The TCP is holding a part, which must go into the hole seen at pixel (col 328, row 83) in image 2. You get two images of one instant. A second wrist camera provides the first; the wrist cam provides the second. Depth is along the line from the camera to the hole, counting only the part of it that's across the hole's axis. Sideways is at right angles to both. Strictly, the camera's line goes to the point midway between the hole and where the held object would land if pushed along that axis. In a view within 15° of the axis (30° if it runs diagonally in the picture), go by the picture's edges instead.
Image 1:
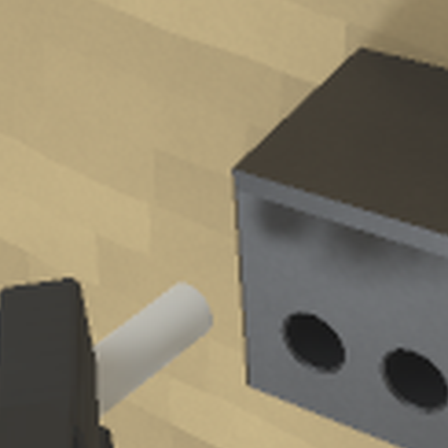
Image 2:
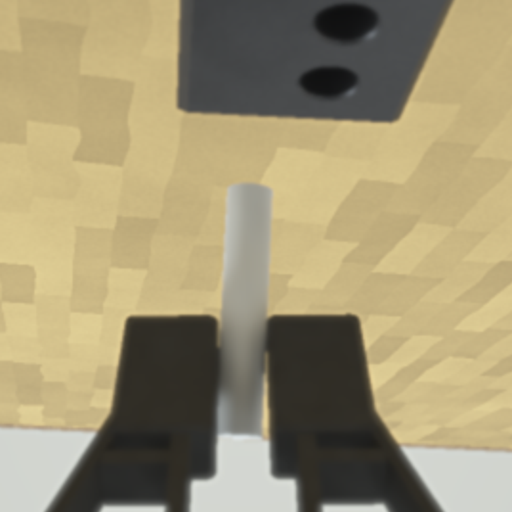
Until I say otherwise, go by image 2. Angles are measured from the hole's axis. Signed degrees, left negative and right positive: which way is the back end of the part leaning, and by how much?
-2°
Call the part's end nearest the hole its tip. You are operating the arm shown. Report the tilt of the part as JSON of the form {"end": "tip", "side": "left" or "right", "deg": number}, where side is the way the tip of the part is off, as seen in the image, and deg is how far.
{"end": "tip", "side": "right", "deg": 2}
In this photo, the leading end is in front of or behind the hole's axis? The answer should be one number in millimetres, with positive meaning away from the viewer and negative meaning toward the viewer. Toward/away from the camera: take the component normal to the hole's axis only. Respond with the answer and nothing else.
6.5
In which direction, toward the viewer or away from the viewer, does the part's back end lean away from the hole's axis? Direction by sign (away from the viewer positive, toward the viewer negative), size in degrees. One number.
7
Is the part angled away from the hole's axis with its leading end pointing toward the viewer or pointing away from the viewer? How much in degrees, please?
toward, 7°
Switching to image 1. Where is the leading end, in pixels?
(191, 308)
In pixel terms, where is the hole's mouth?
(313, 343)
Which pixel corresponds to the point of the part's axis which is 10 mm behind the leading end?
(122, 361)
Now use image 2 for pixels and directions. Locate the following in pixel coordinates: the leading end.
(250, 190)
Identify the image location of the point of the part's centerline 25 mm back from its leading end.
(240, 405)
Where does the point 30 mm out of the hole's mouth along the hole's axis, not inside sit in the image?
(331, 340)
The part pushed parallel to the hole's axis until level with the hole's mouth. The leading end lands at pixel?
(250, 114)
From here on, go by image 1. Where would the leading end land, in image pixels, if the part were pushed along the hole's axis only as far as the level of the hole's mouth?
(243, 253)
